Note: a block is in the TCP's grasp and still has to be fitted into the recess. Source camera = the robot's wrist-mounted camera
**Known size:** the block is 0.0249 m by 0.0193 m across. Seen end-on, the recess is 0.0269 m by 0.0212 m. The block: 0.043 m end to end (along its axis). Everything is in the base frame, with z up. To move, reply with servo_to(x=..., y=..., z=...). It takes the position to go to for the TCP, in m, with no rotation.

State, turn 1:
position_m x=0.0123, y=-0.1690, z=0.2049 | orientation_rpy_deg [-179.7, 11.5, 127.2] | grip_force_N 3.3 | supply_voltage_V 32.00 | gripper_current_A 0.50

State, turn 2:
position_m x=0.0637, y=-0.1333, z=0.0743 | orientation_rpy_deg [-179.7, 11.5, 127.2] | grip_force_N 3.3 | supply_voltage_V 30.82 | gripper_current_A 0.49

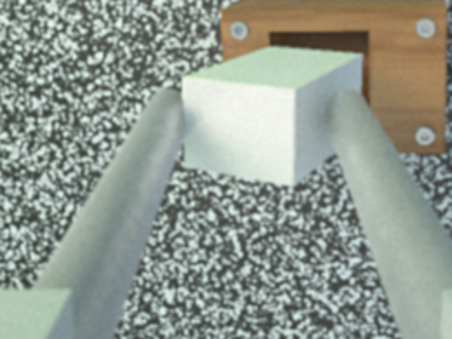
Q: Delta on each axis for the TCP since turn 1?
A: x=0.0514, y=0.0357, z=-0.1306
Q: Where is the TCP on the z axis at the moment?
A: 0.0743
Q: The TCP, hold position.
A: servo_to(x=0.0637, y=-0.1333, z=0.0743)
